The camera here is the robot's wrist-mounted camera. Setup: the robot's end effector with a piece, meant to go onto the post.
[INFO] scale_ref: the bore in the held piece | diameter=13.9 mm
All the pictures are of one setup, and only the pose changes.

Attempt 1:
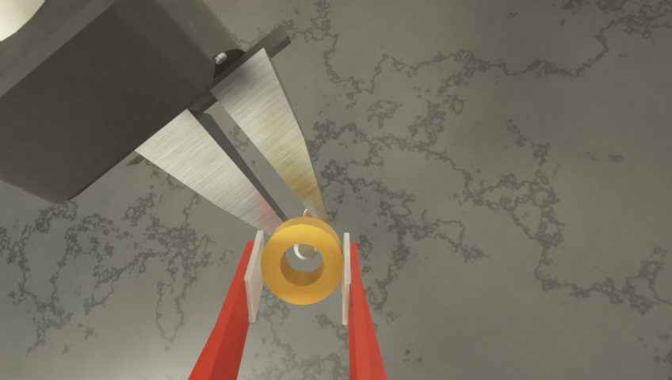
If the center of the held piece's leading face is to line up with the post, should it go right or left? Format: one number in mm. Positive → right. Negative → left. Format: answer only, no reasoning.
0.0

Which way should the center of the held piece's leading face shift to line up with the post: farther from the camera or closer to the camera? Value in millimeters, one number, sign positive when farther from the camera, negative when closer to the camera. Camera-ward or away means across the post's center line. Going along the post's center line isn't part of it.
0.0
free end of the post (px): (306, 248)
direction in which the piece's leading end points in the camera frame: [-0.01, -0.11, 0.99]

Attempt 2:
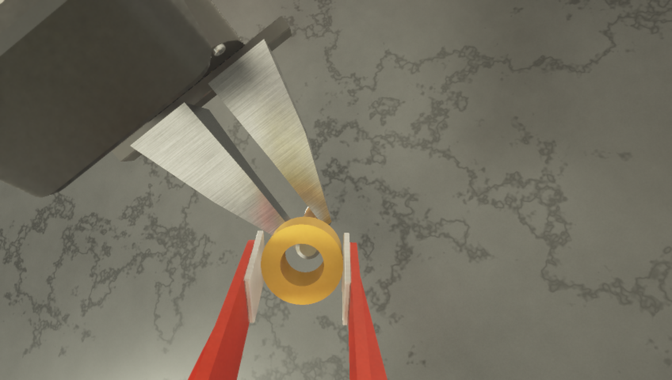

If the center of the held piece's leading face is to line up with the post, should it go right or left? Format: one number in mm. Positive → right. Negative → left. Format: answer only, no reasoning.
0.6

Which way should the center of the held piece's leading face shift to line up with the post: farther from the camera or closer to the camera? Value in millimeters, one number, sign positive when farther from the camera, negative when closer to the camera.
-2.0
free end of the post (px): (308, 247)
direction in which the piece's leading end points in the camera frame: [-0.01, -0.11, 0.99]

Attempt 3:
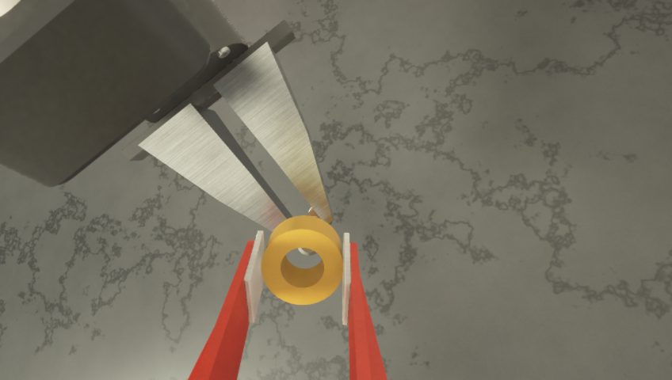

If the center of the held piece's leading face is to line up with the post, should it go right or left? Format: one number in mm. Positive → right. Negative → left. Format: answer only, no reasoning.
1.2

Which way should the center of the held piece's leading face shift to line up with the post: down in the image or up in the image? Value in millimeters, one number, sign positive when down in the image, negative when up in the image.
-1.5
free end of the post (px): (308, 244)
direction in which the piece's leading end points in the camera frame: [-0.03, -0.25, 0.97]

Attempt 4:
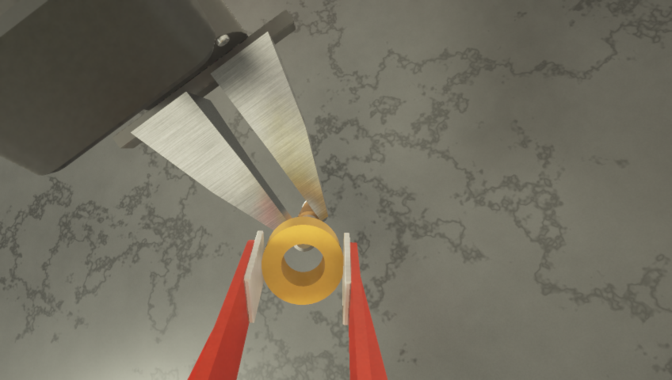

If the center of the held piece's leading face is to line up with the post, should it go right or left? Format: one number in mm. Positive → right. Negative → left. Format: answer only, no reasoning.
0.1

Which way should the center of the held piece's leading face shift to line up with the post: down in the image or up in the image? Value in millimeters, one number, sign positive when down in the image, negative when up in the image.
-4.2
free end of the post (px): (303, 240)
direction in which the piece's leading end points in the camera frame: [-0.07, -0.12, 0.99]

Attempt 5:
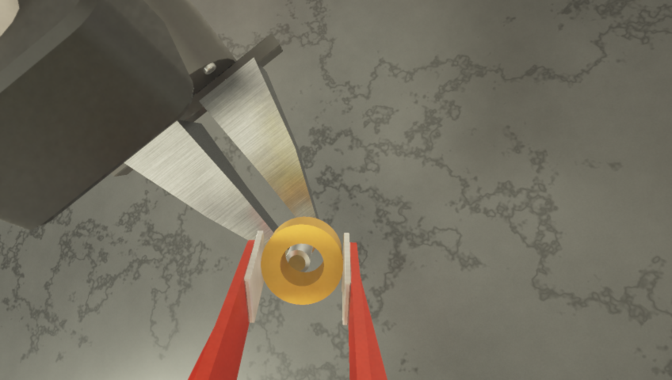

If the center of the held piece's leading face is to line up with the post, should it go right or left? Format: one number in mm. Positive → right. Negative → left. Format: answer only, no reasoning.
-1.8

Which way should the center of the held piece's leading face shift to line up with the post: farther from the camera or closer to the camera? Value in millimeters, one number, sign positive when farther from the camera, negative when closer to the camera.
5.1
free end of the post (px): (296, 263)
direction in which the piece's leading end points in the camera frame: [-0.01, -0.11, 0.99]

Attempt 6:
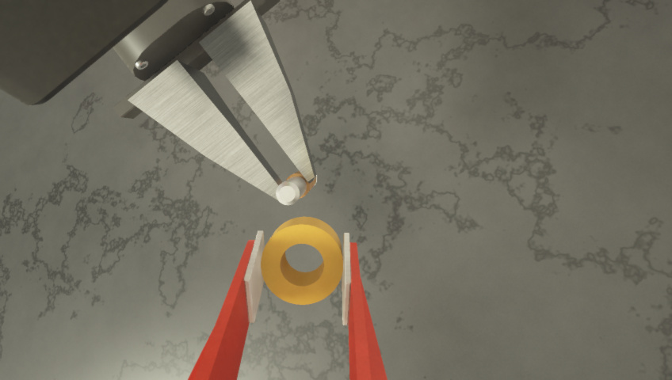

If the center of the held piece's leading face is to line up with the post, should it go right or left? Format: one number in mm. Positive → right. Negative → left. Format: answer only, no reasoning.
-8.0

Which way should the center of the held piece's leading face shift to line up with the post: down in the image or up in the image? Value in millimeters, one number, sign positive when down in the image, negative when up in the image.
-19.5
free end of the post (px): (287, 193)
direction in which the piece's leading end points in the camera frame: [-0.01, -0.11, 0.99]

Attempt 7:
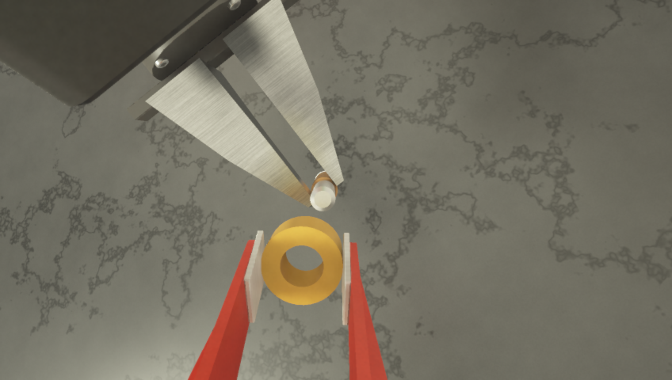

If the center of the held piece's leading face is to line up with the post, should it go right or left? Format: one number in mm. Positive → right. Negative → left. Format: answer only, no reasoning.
6.1

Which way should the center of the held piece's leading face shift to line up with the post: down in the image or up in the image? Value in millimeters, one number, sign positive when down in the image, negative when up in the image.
-18.3
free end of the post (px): (322, 199)
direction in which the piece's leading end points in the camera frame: [0.01, -0.17, 0.99]

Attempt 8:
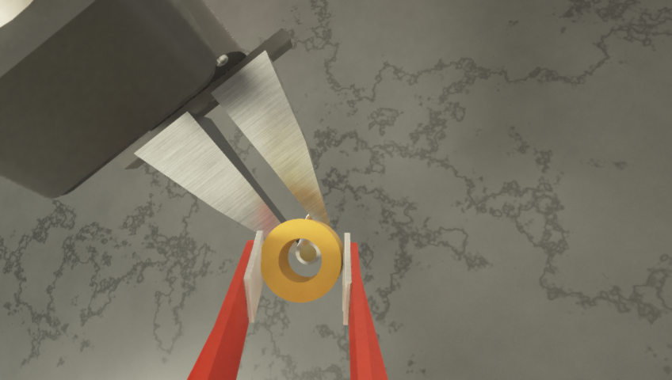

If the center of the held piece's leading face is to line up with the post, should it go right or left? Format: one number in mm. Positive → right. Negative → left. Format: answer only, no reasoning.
0.0

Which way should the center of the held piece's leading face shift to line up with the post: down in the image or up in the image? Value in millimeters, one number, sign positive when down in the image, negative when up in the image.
-0.6
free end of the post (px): (308, 253)
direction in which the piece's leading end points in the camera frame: [0.10, 0.09, 0.99]
